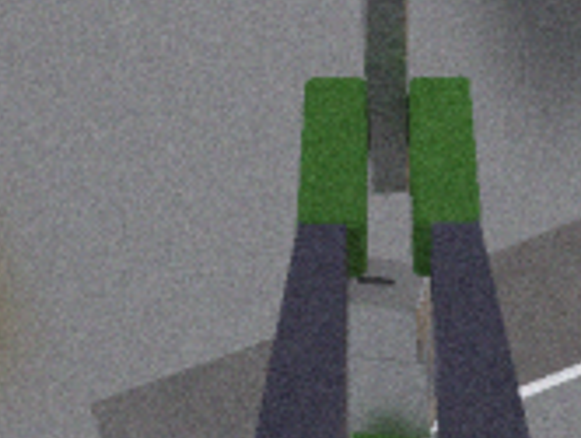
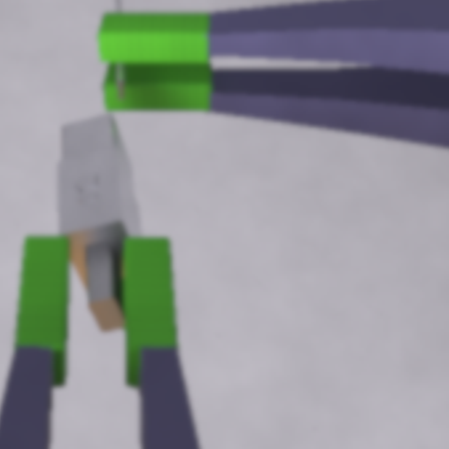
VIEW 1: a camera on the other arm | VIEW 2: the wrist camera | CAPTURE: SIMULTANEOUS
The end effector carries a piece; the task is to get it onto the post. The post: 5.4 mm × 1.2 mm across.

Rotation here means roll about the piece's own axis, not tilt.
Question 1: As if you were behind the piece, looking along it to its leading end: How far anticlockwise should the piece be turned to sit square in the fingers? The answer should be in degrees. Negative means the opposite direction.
-17
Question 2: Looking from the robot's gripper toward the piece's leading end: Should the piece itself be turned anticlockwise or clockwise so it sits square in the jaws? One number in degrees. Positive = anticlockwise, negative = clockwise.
-17
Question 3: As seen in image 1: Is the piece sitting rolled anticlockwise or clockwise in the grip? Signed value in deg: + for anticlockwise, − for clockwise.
-17
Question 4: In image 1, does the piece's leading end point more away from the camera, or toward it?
Toward
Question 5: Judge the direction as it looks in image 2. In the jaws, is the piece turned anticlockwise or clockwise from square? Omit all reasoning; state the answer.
Anticlockwise
